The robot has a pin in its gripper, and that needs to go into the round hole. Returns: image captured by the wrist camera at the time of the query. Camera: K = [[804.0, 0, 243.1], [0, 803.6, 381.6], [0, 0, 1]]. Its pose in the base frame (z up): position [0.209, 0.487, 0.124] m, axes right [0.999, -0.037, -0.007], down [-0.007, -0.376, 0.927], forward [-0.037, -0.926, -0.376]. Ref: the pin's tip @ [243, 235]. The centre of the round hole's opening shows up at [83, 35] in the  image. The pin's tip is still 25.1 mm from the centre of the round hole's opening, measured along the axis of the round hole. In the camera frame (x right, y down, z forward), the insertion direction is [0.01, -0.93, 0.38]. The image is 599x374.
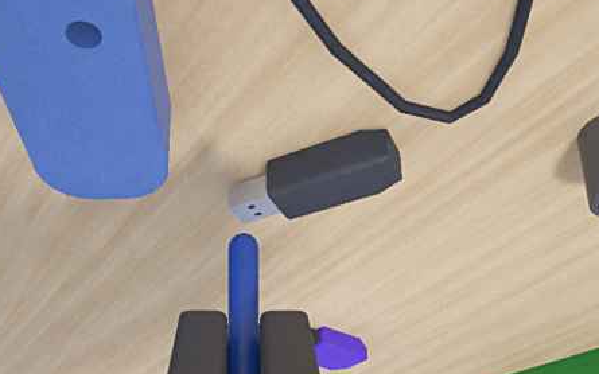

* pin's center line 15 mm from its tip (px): [243, 307]
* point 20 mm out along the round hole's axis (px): [73, 129]
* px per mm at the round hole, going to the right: 5.9
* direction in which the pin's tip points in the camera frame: [0.00, -0.94, 0.35]
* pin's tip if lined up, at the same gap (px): [70, 154]
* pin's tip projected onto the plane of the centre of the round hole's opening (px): [244, 127]
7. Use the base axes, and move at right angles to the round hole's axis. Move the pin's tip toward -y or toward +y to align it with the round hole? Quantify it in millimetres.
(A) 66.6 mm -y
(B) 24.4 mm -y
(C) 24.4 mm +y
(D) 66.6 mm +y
C
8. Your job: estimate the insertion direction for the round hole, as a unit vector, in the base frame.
[0.00, 0.00, -1.00]
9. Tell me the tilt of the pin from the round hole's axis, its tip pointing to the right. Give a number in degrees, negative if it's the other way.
-1
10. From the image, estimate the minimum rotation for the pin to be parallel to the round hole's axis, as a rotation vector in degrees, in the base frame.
[-2, 0, 0]
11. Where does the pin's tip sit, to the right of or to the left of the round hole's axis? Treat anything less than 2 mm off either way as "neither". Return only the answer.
right
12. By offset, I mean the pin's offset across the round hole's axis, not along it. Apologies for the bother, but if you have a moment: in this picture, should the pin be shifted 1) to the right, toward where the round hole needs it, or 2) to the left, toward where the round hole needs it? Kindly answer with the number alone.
2
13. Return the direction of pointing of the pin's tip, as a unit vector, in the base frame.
[-0.01, 0.03, -1.00]
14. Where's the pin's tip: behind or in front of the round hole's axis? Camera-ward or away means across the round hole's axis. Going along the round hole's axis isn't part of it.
behind
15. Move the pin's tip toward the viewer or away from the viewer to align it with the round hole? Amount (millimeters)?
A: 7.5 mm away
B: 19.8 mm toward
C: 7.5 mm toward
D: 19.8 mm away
B
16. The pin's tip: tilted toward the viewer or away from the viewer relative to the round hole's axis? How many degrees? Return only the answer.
1 degree toward
